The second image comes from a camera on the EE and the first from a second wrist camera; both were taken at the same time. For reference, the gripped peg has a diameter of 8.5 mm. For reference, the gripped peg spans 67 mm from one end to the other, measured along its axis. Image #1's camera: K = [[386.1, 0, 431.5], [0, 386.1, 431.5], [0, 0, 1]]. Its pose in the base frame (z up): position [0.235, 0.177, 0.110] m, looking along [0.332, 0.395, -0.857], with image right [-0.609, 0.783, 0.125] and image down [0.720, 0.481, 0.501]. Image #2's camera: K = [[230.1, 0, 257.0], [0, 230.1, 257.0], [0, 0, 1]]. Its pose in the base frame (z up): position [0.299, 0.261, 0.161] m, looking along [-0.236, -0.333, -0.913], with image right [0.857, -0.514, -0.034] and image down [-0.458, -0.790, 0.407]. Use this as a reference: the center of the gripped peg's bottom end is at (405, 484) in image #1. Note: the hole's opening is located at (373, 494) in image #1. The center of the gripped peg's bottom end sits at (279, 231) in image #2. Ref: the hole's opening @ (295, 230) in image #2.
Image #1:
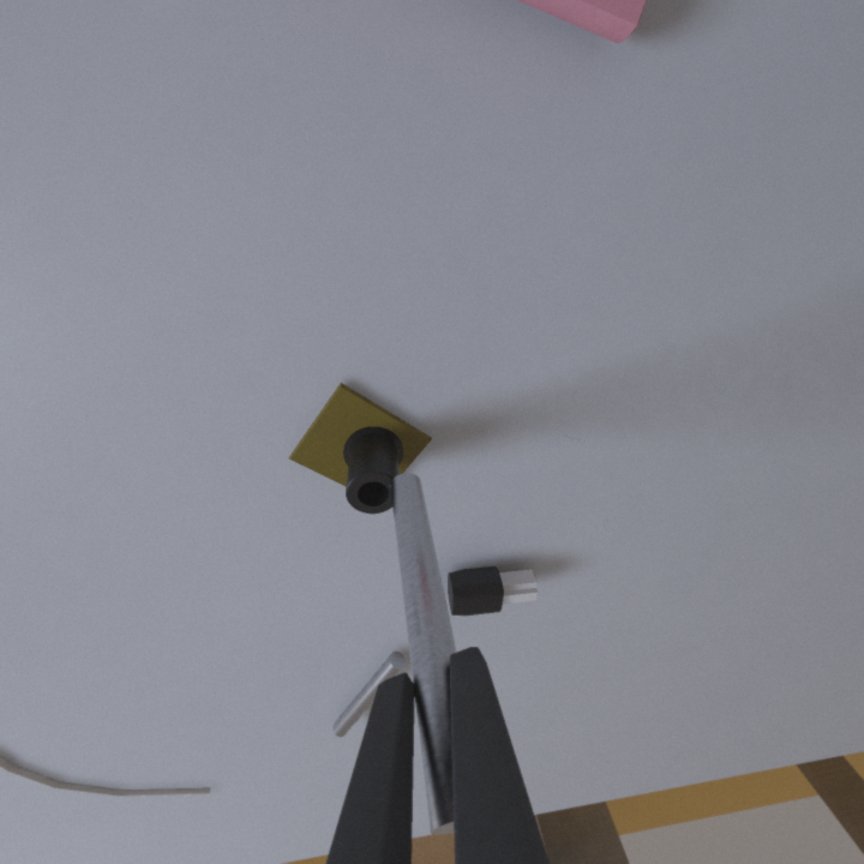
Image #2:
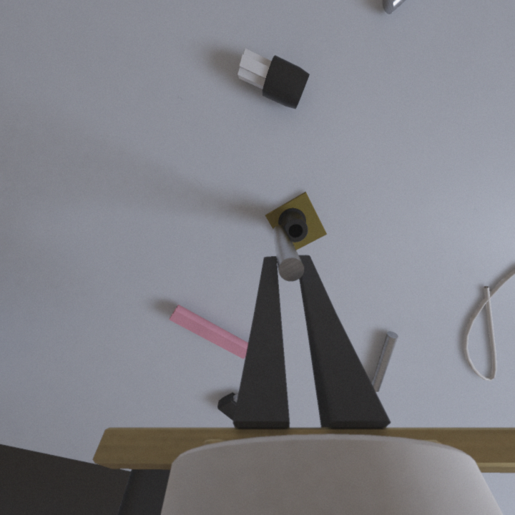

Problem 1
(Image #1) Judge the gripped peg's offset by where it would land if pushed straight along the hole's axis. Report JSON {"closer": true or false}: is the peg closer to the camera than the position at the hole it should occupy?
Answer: {"closer": true}
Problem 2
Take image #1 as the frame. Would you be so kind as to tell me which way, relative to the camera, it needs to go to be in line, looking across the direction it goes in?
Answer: Away from the camera
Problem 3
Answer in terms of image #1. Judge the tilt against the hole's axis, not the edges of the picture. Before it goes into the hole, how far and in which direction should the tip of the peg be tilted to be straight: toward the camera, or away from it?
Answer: 6.3° away from the camera
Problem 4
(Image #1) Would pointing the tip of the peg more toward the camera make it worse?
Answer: Yes
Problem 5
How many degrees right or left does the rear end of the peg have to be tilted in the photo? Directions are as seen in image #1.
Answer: 2.6° left.
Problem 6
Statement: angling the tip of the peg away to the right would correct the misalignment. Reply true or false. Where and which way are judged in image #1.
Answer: true
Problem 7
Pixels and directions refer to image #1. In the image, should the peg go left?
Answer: Yes
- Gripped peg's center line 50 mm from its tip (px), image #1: (439, 689)
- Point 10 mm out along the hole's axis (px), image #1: (373, 519)
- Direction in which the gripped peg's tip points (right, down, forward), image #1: [-0.17, -0.59, 0.79]
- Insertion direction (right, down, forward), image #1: [-0.12, -0.50, 0.86]
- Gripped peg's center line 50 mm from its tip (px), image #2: (286, 255)
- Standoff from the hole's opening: 1.7 mm
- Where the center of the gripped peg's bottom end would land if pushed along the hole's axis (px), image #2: (279, 231)
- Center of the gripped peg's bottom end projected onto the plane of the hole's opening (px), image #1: (405, 481)
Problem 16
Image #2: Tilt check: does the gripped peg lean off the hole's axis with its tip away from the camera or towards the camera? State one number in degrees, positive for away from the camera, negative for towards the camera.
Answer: 6.5
